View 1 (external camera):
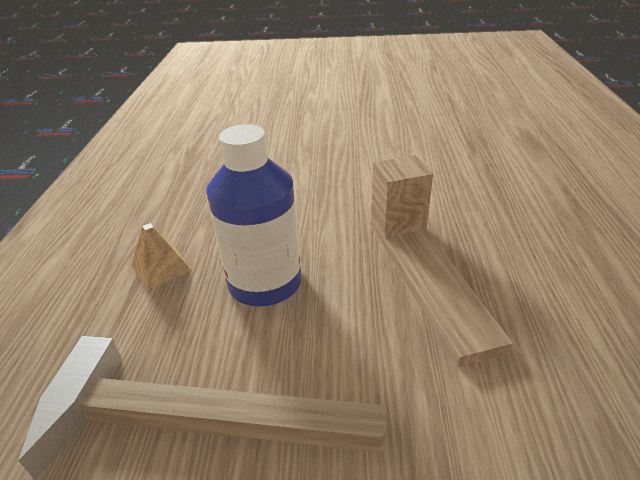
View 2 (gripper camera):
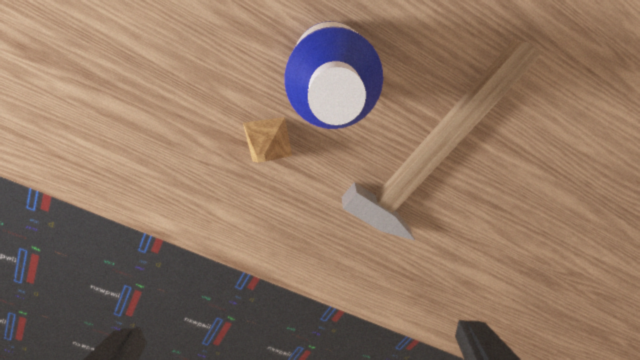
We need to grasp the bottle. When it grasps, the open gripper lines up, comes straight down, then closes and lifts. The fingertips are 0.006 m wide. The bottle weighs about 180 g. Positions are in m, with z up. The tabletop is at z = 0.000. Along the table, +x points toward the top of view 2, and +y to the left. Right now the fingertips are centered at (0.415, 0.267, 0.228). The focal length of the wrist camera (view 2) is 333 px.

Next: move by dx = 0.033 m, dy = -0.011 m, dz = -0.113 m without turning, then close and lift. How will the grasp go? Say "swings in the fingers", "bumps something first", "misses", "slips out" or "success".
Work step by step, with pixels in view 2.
Open fingertips: (252, 98) and (408, 93)
Their height above the table: 0.116 m
Way in: clear.
The fingers overlap it by 0.008 m from their tips.
Width at the pads: 0.027 m
Once gripped, the pads press on it head-on.
Weight: about 180 g
Center of mass: (331, 71), 0.003 m horizontally from the middle of where it's gripped
The pads can hold that.
Answer: success
